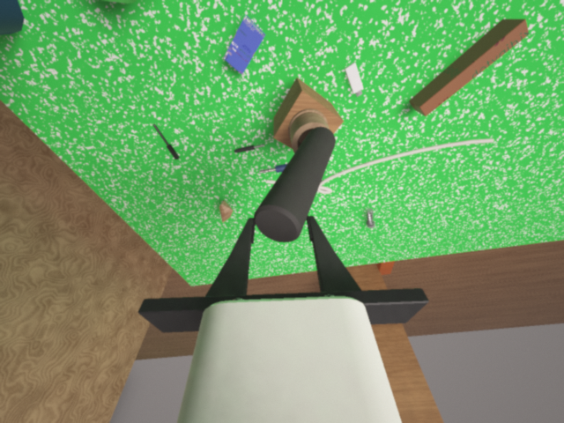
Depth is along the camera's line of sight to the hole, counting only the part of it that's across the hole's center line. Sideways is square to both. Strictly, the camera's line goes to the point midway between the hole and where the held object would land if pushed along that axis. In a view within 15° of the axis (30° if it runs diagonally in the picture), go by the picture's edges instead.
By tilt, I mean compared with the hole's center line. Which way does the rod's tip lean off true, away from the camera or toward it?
Away
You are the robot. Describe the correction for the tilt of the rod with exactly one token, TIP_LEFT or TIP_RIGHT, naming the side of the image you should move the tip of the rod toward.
TIP_LEFT
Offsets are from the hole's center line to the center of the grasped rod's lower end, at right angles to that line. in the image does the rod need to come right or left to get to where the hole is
left
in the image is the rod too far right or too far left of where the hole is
too far right
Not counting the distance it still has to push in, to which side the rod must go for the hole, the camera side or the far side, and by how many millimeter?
To the far side, 1.8 mm.
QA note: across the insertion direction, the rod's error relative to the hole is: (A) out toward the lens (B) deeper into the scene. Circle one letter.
A
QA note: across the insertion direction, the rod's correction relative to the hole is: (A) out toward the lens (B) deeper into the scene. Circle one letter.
B
